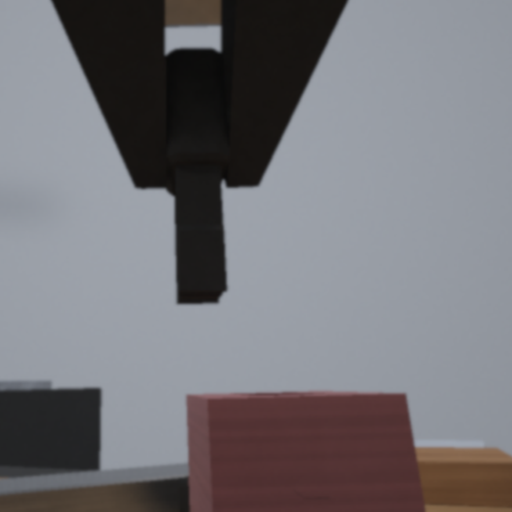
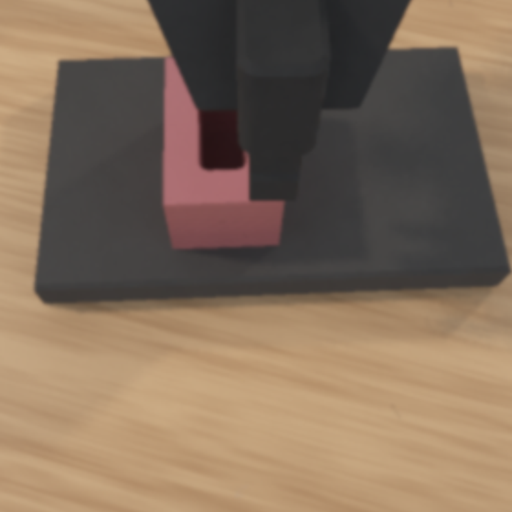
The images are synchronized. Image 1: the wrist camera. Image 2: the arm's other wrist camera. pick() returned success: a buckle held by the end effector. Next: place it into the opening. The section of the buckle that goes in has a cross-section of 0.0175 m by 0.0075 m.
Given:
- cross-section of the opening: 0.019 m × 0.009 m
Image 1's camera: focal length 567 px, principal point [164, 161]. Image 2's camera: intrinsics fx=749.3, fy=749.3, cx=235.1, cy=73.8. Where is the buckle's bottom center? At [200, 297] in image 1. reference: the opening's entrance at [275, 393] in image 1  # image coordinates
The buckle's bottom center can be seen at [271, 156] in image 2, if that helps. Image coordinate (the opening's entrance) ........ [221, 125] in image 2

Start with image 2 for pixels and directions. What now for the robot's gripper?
Move the buckle 8.9 mm to the left and 13.9 mm further from the camera. Then slide it straight in.
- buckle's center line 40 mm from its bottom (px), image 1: [191, 86]
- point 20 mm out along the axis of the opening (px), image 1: [262, 247]
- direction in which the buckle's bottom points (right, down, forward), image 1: [0.02, 0.93, -0.37]
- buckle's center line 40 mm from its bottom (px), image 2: [280, 7]
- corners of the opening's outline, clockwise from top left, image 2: [197, 83], [242, 82], [247, 169], [198, 171]
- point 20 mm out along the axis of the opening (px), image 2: [219, 68]
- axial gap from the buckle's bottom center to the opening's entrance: 14.9 mm
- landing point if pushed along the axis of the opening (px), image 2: [268, 192]
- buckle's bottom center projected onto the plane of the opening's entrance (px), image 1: [204, 394]
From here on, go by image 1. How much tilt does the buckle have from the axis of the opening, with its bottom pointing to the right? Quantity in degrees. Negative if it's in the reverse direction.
-0.4
